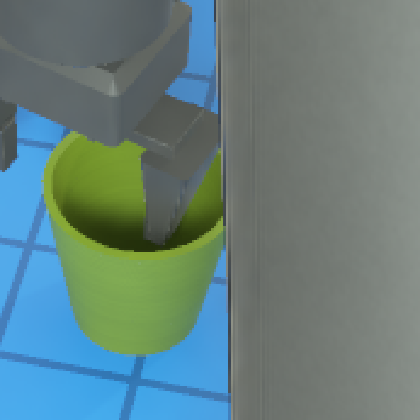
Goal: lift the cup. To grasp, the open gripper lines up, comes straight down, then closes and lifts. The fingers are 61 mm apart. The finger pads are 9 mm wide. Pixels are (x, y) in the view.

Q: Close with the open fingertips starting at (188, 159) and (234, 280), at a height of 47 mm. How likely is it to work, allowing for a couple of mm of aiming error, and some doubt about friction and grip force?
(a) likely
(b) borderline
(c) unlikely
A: b
